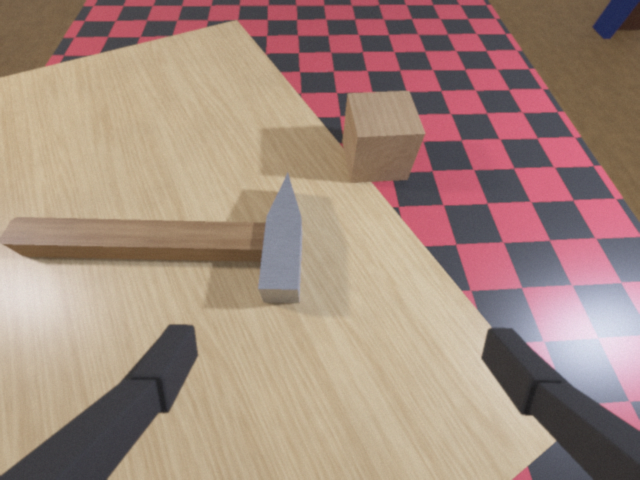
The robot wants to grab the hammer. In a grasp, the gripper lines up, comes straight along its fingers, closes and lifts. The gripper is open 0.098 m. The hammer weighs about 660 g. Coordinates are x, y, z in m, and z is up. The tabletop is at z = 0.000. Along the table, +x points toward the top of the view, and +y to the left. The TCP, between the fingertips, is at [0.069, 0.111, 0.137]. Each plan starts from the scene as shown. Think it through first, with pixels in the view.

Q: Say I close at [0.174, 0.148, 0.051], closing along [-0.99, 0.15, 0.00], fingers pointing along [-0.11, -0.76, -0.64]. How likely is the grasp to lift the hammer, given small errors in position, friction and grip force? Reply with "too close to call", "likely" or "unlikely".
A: Open fingertips: [262, 284] and [290, 173]
Their height above the table: 0.051 m
Way in: clear.
Between the pads: nothing. They close 0.027 m short of it.
Answer: unlikely

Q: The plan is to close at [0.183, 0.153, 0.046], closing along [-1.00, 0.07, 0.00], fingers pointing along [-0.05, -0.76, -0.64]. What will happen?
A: Open fingertips: [262, 276] and [281, 169]
Their height above the table: 0.046 m
Way in: clear.
Between the pads: nothing. They close 0.021 m short of it.
Answer: The fingers miss it, and close on air.

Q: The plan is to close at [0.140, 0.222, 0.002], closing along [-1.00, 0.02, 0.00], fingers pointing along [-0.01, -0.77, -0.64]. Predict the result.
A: Open fingertips: [173, 353] and [201, 238]
Their height above the table: 0.002 m
Way in: a finger hits the hammer at [154, 224].
Answer: A finger hits the hammer on the way in.

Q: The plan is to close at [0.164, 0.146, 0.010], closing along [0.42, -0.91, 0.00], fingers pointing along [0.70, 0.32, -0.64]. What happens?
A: Open fingertips: [225, 282] and [336, 239]
Their height above the table: 0.010 m
Way in: clear.
The fingers overlap it by 0.036 m from their tips.
Width at the pads: 0.040 m
Once gripped, the pads press on it head-on.
Weight: about 660 g
Center of mass: [268, 244]
The pads can hold that.
Answer: It's held firmly, and lifts cleanly.

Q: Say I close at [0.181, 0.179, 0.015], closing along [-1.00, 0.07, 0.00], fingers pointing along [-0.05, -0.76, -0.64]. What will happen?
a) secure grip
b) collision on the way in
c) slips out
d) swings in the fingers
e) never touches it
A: Open fingertips: [233, 293] and [255, 193]
Their height above the table: 0.015 m
Way in: clear.
The fingers overlap it by 0.016 m from their tips.
Width at the pads: 0.026 m
Once gripped, the pads press on it head-on.
Weight: about 660 g
Center of mass: [268, 244]
The pads can hold that.
Answer: a

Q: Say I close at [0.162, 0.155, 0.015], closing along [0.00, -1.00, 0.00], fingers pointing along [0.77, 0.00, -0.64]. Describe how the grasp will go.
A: Open fingertips: [211, 258] and [331, 260]
Their height above the table: 0.015 m
Way in: clear.
The fingers overlap it by 0.028 m from their tips.
Width at the pads: 0.029 m
Once gripped, the pads press on it head-on.
Weight: about 660 g
Center of mass: [268, 244]
The pads can hold that.
Answer: It's held firmly, and lifts cleanly.

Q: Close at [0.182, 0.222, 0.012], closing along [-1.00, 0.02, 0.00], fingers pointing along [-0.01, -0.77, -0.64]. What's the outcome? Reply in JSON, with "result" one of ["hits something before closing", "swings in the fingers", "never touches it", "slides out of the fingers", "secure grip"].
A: Open fingertips: [180, 294] and [205, 194]
Their height above the table: 0.012 m
Way in: clear.
The fingers overlap it by 0.022 m from their tips.
Width at the pads: 0.025 m
Once gripped, the pads press on it head-on.
Weight: about 660 g
Center of mass: [268, 244]
That's more twist than the pads can resist.
Answer: {"result": "swings in the fingers"}
